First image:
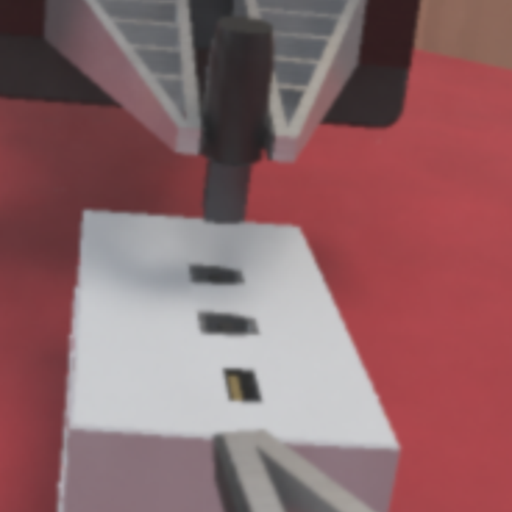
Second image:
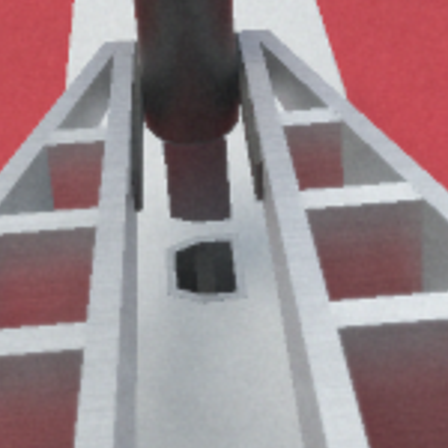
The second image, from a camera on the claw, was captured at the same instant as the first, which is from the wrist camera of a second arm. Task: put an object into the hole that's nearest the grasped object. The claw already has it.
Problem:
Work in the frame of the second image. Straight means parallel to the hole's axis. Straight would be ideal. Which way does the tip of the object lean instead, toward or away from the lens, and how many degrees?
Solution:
Toward the lens, 7°
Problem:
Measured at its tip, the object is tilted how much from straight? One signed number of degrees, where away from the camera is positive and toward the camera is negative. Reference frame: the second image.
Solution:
-7°
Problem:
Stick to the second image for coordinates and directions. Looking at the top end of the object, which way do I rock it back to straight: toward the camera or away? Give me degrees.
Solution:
Toward the camera, 7°
